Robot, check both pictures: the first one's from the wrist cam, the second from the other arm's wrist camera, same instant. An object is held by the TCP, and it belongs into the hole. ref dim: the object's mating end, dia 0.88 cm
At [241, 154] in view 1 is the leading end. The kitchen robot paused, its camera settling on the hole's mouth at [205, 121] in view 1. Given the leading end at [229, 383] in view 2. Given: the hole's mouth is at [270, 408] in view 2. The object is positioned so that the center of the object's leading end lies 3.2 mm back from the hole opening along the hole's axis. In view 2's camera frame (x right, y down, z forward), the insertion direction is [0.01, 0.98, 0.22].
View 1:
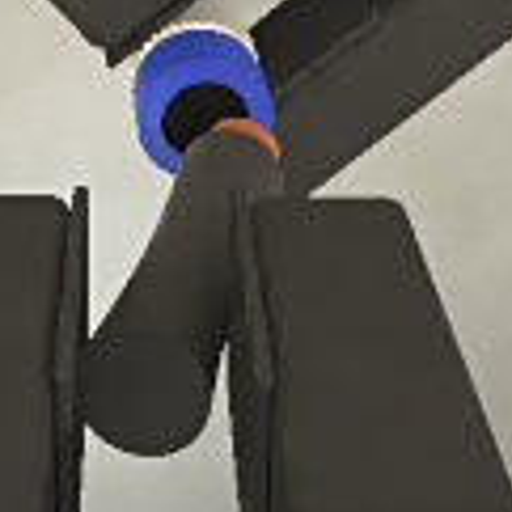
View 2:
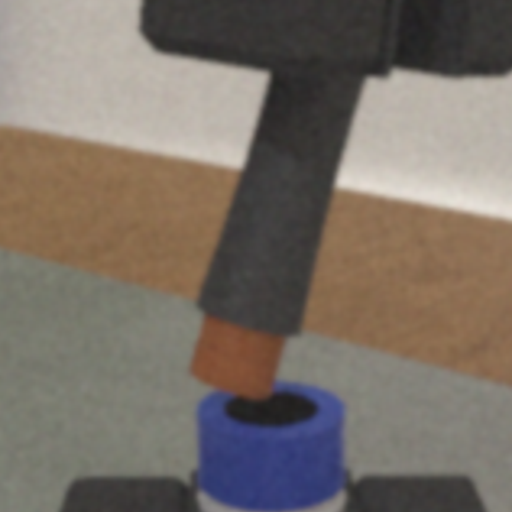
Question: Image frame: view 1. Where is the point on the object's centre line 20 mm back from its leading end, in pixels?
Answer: [207, 234]
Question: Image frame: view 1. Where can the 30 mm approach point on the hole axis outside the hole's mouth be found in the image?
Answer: [243, 281]
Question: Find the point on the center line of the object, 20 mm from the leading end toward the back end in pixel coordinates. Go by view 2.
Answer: [283, 194]
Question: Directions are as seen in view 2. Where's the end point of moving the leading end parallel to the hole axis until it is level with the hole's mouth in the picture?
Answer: [229, 412]
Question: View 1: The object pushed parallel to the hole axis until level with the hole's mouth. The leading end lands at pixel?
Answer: [237, 139]
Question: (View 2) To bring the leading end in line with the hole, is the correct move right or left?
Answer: right
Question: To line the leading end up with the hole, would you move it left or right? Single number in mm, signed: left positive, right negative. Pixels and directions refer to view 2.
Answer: -4
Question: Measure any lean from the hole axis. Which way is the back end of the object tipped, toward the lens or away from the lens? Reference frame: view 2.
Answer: Away from the lens
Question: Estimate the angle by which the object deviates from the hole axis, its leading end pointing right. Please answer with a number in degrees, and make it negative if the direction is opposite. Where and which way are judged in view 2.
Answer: -17
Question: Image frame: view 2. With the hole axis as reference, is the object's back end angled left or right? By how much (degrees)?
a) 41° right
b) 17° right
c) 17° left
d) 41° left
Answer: b
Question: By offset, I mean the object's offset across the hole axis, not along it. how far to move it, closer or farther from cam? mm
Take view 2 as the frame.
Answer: farther, 1 mm
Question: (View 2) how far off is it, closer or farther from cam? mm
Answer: closer, 1 mm
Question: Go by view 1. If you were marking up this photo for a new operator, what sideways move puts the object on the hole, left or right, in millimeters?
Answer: Left, 3 mm
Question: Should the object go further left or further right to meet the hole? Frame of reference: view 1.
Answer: left
